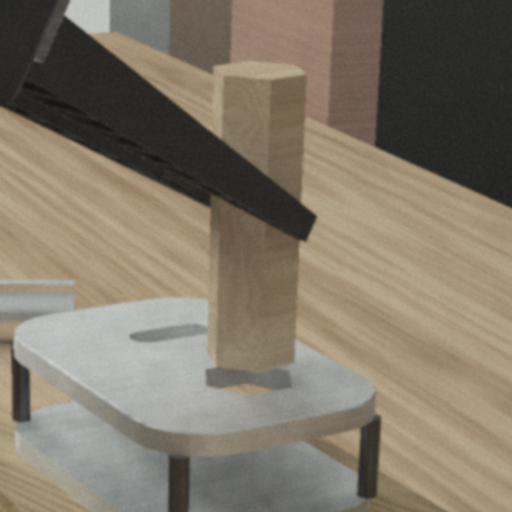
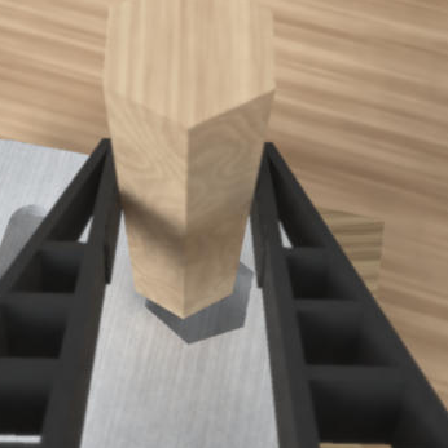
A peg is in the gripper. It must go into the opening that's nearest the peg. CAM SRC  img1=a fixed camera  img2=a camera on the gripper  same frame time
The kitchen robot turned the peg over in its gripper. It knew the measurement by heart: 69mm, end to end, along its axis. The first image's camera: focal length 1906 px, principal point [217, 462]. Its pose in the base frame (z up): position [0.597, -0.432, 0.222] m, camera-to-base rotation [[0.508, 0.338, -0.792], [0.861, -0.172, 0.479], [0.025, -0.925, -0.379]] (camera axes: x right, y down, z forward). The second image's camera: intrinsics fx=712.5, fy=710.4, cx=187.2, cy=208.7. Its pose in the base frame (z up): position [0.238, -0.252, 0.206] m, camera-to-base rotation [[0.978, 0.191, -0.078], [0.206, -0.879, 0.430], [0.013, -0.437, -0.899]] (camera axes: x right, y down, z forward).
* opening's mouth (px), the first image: [248, 378]
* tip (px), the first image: [250, 357]
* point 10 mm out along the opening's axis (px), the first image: [249, 338]
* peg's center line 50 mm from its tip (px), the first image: [257, 152]
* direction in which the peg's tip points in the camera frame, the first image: [-0.03, 0.93, 0.38]
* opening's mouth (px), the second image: [200, 289]
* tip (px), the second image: [184, 265]
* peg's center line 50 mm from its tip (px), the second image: [187, 134]
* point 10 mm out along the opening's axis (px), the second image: [201, 271]
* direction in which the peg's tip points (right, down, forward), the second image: [-0.01, 0.44, 0.90]
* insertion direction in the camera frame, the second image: [-0.01, 0.44, 0.90]
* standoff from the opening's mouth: 0.37 cm
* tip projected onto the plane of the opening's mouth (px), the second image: [184, 272]
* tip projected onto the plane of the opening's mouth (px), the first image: [249, 371]
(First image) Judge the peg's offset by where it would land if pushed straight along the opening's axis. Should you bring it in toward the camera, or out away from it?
In toward the camera
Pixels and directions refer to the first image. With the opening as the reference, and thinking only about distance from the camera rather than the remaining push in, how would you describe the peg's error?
Further from the camera than the target
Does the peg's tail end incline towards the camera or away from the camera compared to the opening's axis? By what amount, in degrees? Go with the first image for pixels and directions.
0 degrees
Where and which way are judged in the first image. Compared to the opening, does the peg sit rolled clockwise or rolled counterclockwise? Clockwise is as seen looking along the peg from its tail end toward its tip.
counterclockwise
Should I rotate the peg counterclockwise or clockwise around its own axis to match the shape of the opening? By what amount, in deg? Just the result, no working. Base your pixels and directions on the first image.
clockwise, 11 degrees
